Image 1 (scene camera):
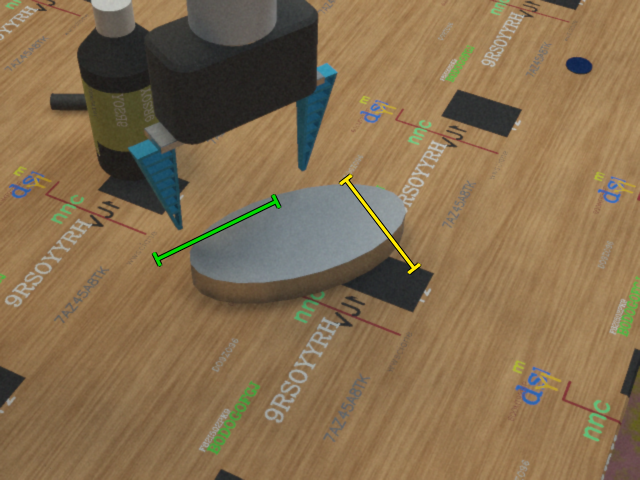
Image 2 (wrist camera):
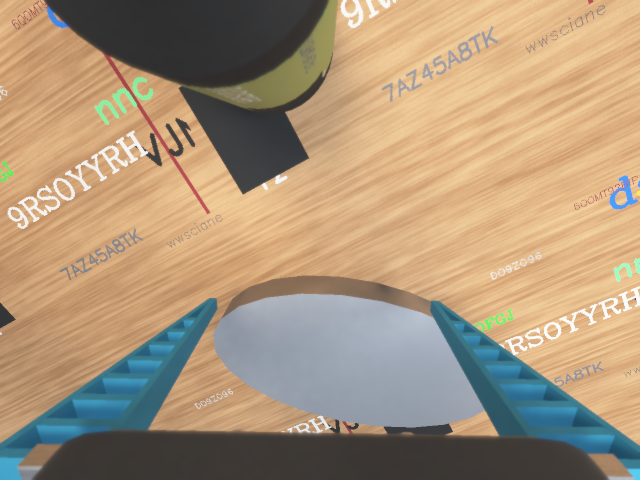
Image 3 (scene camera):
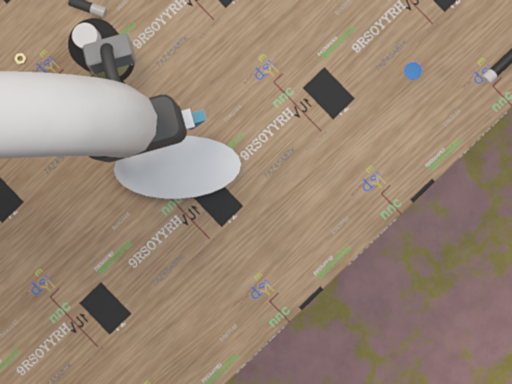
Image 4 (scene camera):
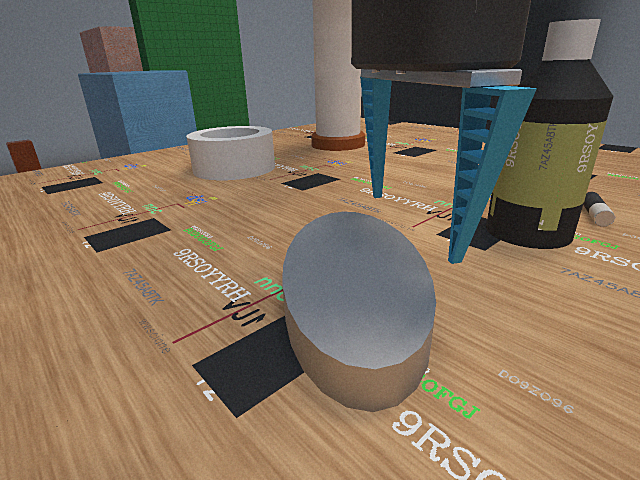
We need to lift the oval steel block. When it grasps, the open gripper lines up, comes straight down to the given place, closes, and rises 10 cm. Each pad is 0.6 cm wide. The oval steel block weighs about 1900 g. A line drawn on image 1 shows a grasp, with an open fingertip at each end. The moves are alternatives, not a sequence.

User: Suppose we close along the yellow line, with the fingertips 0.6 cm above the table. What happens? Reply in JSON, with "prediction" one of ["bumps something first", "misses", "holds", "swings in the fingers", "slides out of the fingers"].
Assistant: {"prediction": "slides out of the fingers"}

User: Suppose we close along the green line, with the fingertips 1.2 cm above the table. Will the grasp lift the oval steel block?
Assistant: No.
